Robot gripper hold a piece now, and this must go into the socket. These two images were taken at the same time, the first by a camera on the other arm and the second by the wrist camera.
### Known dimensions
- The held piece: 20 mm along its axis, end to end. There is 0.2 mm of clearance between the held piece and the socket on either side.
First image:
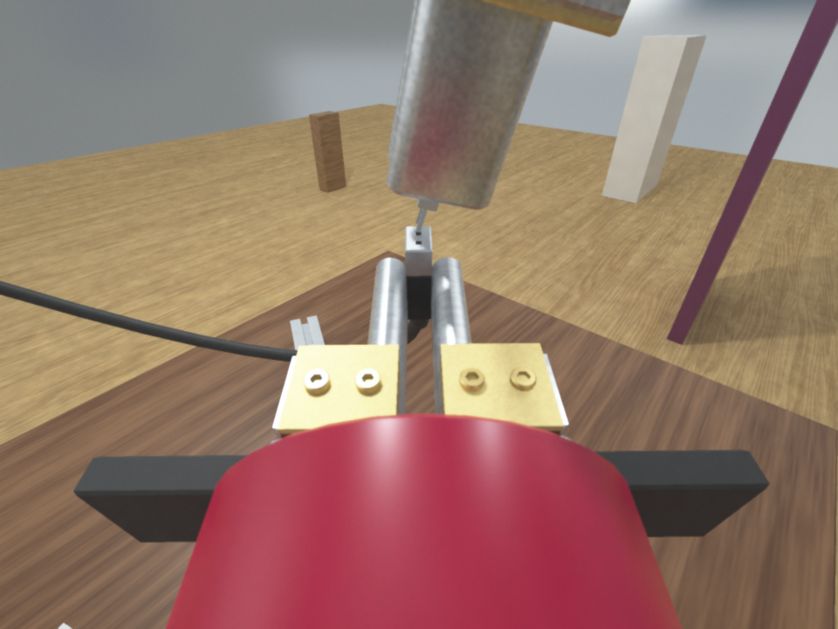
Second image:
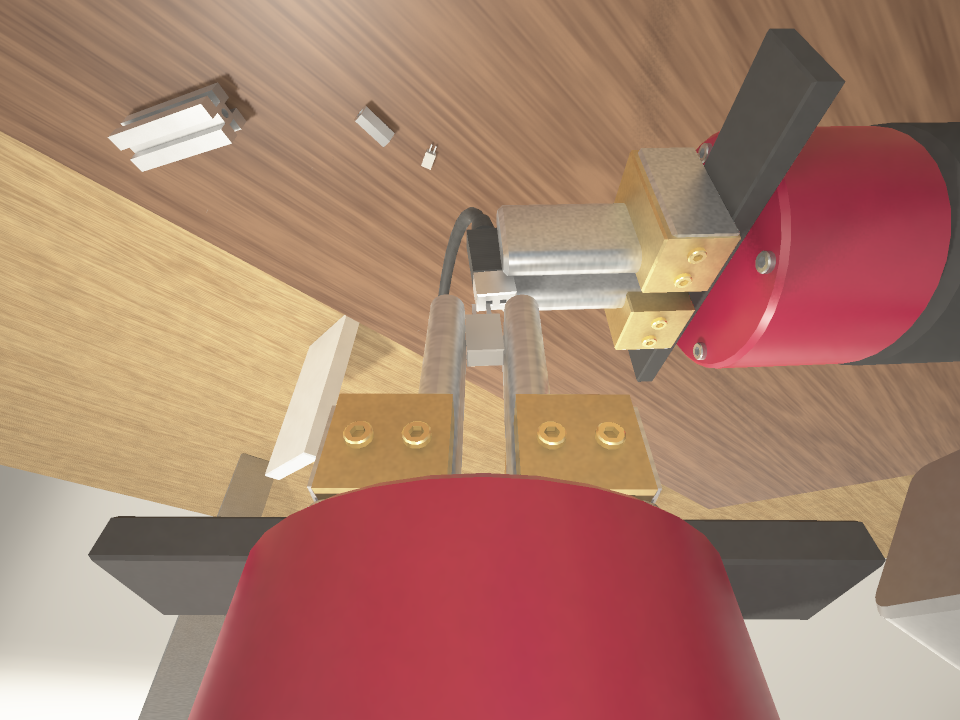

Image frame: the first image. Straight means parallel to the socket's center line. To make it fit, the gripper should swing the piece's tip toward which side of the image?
Right

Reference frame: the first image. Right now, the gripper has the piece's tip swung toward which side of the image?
Left

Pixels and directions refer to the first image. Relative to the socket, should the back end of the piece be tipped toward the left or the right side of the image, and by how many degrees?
Toward the left side, 16.3 degrees

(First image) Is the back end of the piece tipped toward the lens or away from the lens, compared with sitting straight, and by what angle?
Away from the lens, 4.9°

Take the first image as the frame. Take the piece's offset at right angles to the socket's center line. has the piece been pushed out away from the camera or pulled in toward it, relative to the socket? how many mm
pushed out away from the camera, 4 mm
